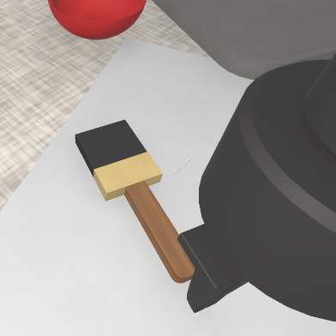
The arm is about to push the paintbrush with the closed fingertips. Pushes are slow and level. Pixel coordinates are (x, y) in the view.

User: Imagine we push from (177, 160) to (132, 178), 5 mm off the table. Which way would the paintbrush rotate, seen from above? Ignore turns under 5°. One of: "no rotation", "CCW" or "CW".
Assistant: no rotation
